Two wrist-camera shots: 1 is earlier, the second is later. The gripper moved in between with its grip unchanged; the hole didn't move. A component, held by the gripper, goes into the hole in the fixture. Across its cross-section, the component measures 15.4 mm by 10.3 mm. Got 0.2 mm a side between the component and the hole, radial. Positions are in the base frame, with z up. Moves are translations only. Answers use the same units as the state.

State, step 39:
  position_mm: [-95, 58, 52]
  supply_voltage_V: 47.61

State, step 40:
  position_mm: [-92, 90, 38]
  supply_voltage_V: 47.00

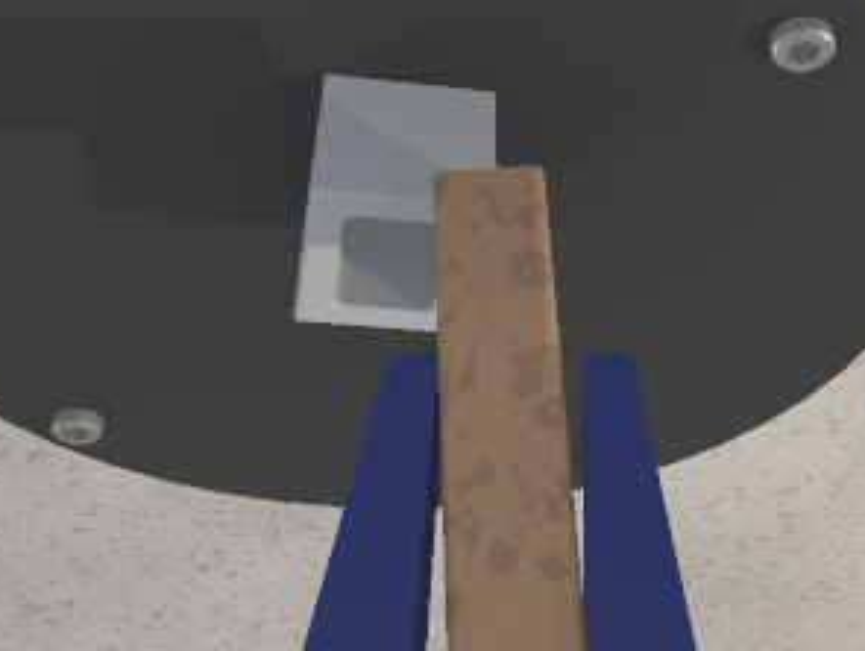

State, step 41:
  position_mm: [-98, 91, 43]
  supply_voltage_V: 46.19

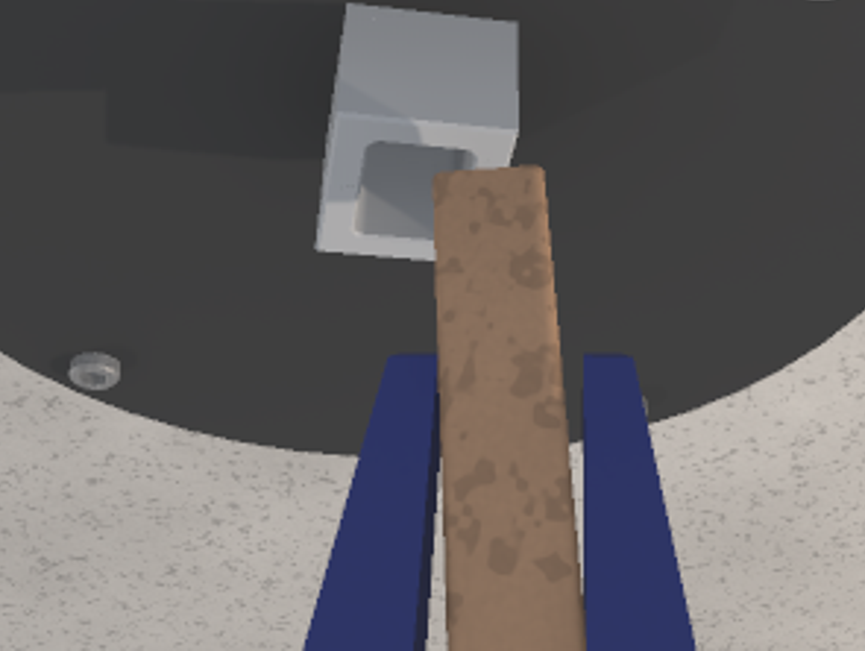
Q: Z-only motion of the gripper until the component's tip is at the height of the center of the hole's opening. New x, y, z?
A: [-98, 91, 36]
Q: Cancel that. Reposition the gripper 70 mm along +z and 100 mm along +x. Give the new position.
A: [2, 91, 113]
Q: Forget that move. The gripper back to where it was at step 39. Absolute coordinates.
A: [-95, 58, 52]
